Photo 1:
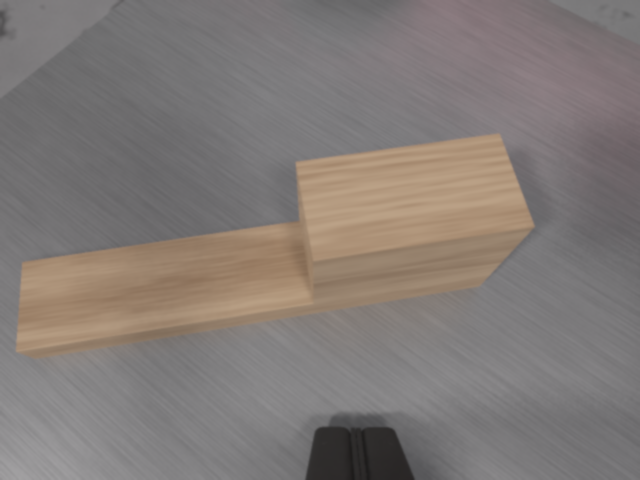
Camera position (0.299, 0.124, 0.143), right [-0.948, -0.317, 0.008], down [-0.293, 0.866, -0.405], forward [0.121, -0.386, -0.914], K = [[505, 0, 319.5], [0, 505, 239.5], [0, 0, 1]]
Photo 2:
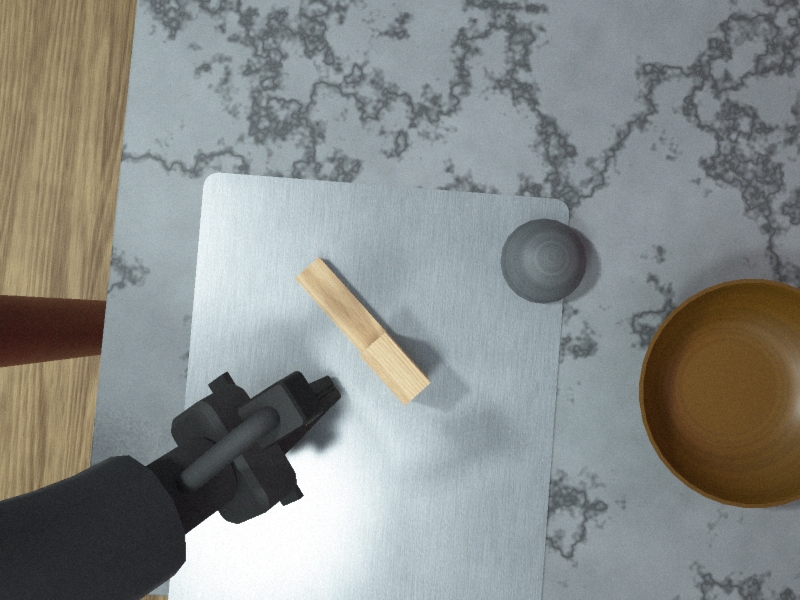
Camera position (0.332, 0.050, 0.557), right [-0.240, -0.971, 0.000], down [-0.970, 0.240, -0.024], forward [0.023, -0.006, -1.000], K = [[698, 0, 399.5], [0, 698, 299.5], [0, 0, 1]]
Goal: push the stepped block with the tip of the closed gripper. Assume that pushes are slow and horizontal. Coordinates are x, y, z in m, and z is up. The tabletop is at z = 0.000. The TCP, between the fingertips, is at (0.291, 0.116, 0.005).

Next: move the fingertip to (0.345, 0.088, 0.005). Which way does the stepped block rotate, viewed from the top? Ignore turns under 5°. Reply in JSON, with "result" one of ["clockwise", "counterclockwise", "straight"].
{"result": "clockwise"}
